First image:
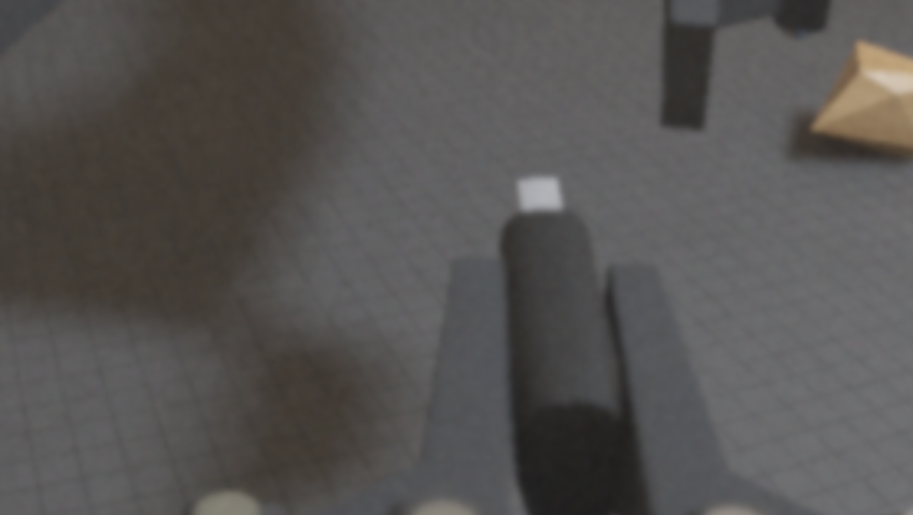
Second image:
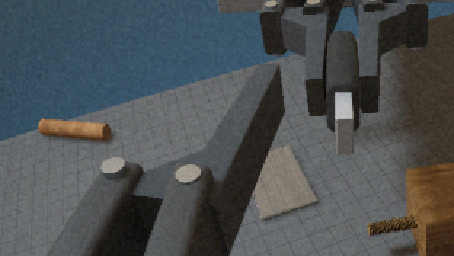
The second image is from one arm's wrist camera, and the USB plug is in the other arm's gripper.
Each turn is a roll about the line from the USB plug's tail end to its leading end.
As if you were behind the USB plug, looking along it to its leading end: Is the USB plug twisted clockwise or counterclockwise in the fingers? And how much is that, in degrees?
Counterclockwise, 4.4°
